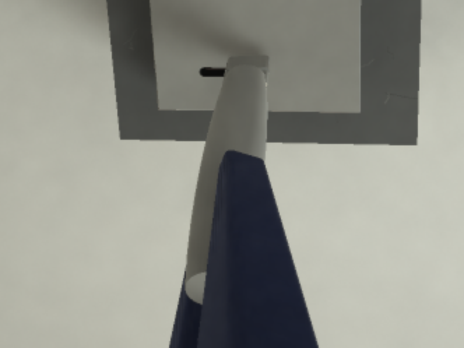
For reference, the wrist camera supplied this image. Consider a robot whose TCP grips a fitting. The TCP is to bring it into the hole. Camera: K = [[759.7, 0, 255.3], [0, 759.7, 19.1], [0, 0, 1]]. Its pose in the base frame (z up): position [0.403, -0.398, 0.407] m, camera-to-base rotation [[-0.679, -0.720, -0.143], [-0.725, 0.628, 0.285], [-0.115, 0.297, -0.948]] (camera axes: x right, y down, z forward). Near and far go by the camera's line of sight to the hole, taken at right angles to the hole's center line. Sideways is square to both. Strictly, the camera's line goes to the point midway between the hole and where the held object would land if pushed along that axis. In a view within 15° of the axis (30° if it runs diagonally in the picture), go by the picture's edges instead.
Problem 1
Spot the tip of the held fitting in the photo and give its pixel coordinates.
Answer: [248, 58]

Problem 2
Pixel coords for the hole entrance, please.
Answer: [221, 72]

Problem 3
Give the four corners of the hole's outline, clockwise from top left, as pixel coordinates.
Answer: [200, 68], [241, 68], [242, 76], [200, 76]

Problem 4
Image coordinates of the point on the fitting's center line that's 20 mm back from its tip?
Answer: [242, 101]

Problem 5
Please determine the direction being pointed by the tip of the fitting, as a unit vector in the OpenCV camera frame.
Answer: [0.07, -0.45, 0.89]

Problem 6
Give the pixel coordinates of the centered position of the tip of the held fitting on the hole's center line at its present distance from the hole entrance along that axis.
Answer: [220, 75]

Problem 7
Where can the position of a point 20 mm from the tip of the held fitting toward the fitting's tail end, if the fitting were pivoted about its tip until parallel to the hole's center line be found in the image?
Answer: [238, 88]

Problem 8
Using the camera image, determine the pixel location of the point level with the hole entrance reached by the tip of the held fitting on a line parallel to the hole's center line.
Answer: [249, 56]

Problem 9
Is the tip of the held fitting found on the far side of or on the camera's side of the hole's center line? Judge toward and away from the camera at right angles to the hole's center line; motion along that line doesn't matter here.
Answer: Camera's side

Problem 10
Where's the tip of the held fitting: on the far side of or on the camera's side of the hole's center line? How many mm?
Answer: 7.2 mm to the camera's side

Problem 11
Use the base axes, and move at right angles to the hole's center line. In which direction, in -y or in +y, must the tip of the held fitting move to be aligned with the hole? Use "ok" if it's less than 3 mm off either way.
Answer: +y

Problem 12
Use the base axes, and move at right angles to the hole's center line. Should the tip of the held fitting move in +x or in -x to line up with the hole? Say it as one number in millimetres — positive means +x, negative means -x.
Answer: 1.7

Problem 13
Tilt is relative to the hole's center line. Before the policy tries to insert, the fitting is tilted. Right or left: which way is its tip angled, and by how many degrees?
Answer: Left, 6 degrees

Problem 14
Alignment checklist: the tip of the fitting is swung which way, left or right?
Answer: left

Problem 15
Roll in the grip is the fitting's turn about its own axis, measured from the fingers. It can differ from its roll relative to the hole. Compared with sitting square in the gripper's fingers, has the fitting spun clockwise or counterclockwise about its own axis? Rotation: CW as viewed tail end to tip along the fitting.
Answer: Counterclockwise

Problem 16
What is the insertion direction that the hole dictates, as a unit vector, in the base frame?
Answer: [0.00, 0.00, -1.00]

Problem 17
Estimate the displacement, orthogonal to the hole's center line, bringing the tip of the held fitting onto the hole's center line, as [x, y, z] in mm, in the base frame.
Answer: [1.7, 8.8, 0.0]

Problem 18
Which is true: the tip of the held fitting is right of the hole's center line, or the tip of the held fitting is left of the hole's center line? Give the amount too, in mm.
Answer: 5.4 mm right

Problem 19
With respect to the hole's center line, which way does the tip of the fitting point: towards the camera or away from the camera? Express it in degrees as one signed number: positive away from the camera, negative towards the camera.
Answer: -8

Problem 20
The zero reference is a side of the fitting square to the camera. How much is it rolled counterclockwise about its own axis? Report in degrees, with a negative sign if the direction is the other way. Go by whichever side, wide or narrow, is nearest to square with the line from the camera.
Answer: 13
